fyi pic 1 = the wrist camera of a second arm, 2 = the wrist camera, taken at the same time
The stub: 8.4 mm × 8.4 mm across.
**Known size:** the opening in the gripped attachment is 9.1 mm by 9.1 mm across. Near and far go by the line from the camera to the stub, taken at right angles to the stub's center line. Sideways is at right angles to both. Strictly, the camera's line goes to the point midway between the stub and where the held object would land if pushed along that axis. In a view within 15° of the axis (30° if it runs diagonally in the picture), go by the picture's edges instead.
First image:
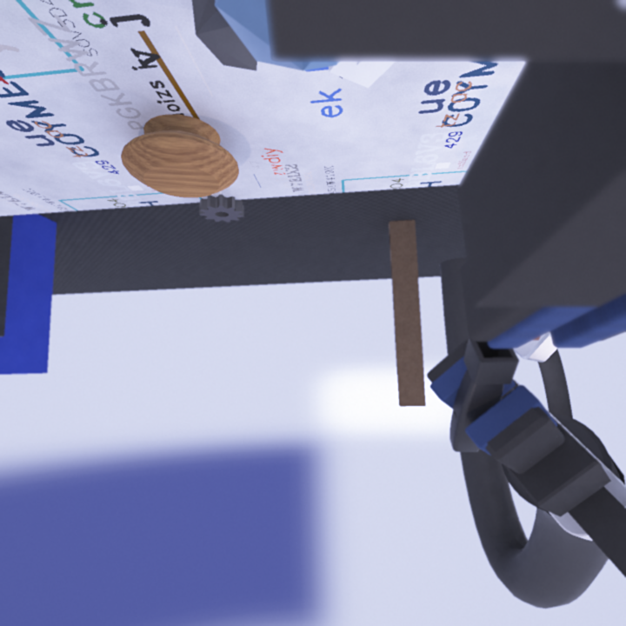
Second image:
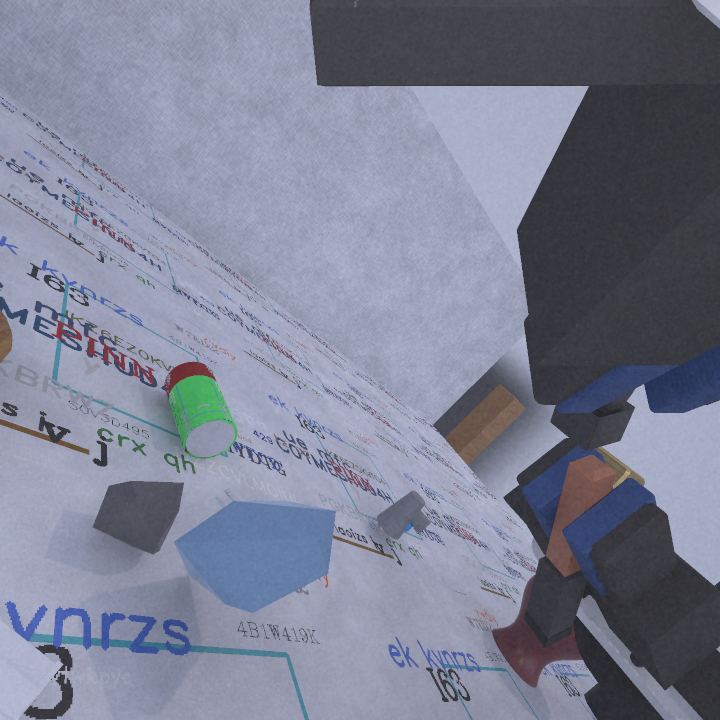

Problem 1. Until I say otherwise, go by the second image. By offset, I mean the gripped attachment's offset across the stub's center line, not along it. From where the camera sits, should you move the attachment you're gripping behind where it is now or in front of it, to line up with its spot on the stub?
Behind

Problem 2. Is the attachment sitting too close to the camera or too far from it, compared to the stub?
Too close

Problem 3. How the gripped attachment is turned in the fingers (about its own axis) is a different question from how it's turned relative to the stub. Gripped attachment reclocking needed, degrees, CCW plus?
-23°

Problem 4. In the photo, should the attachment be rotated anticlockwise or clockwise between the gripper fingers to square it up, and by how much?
It should be rotated 23° clockwise between the fingers.

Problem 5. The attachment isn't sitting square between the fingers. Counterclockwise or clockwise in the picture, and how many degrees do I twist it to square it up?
Clockwise, 23°

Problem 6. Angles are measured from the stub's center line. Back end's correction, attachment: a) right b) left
b

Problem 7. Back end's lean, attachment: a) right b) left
a

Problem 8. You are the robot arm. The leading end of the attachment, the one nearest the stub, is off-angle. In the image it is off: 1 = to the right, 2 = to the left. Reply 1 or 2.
2

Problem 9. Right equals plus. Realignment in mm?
4 mm

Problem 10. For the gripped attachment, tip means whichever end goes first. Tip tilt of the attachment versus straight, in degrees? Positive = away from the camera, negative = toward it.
-3°

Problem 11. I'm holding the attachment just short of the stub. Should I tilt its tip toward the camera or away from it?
Away from the camera.
